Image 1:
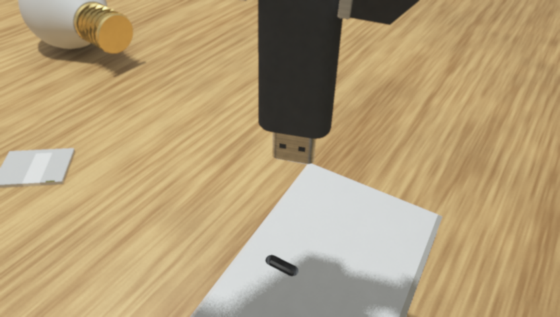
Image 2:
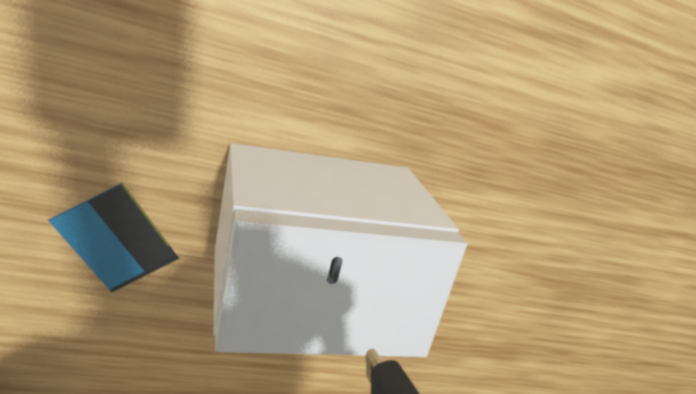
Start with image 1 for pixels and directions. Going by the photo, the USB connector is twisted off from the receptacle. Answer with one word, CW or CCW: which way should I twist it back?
CW
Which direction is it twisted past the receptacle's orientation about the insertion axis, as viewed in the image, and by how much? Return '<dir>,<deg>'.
counterclockwise,14
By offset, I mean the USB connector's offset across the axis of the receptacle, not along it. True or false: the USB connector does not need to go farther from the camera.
True
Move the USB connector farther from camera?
No
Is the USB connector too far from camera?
Yes
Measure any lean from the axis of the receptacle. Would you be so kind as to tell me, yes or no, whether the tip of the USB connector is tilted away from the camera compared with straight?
No
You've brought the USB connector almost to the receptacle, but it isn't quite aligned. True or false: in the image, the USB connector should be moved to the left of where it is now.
True
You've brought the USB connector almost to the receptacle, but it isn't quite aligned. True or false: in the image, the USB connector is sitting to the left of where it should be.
False
